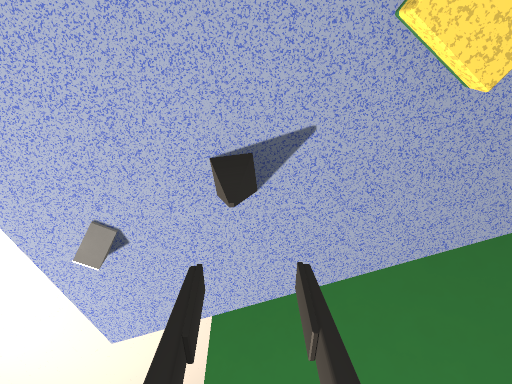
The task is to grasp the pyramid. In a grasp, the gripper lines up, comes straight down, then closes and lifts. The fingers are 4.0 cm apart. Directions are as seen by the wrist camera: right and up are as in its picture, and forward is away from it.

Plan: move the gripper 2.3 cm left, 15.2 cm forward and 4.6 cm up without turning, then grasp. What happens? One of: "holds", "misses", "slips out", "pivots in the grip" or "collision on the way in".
holds

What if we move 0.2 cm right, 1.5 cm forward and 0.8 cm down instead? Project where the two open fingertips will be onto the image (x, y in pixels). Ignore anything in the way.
[214, 285] and [296, 283]

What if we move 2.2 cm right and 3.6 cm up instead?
[254, 193] and [345, 192]
